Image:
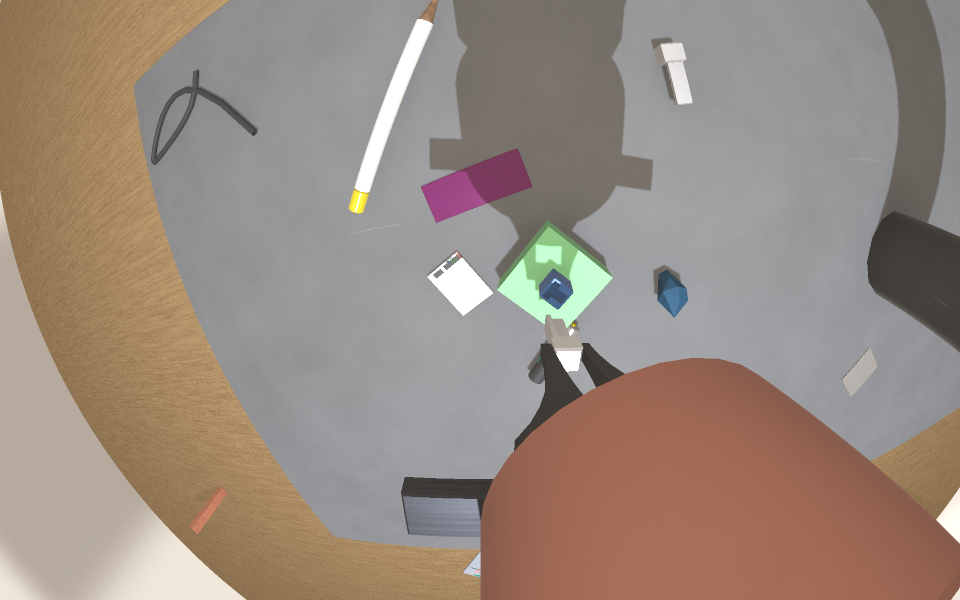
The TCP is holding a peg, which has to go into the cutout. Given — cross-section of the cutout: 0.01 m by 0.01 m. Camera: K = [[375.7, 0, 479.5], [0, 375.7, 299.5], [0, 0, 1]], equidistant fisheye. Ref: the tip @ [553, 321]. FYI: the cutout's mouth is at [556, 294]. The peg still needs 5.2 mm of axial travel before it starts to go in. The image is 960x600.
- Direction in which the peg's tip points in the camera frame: [-0.01, -0.45, 0.89]
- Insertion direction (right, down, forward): [0.13, -0.39, 0.91]
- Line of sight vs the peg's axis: 32 degrees
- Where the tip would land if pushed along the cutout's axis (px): [553, 316]
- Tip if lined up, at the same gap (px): [557, 298]
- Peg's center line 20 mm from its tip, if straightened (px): [555, 341]

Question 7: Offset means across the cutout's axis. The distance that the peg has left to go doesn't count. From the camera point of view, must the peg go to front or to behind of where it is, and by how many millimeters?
To front, 12 mm

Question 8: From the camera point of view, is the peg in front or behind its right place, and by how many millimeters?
Behind, 12 mm

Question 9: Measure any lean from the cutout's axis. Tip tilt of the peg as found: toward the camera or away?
As found, the tip is tilted 5° toward the camera.

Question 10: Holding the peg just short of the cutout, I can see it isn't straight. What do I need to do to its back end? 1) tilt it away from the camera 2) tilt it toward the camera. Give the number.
2

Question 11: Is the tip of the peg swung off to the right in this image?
No.

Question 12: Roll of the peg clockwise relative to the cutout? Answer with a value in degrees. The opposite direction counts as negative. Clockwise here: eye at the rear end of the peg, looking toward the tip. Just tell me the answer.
-35

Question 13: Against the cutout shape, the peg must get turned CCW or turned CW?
CW

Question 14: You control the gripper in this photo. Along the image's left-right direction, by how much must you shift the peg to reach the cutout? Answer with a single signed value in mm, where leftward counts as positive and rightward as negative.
-3 mm

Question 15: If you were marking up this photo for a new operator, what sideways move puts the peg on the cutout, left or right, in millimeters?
Right, 3 mm
